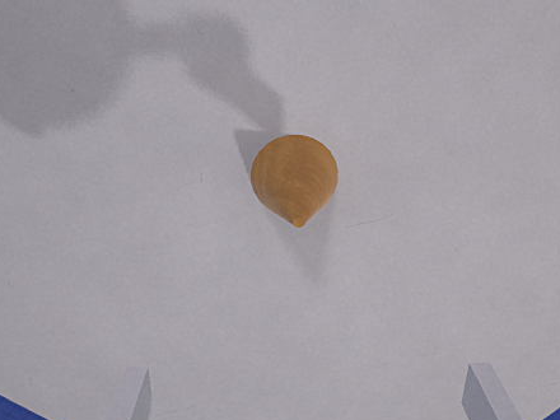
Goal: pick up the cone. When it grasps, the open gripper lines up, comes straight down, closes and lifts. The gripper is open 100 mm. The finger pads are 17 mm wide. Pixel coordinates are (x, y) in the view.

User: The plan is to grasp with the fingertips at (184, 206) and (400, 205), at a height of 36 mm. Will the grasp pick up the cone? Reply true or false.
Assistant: true
